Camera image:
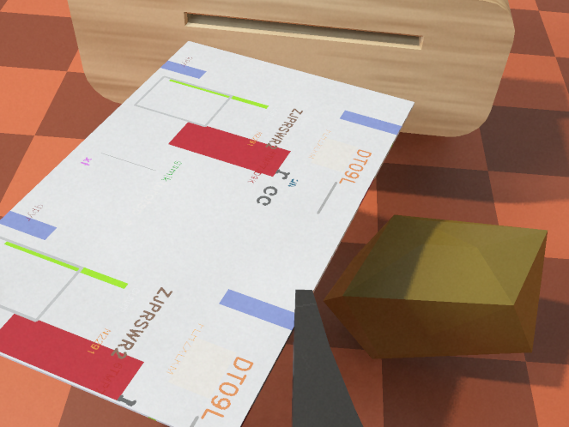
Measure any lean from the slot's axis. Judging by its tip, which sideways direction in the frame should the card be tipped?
Left
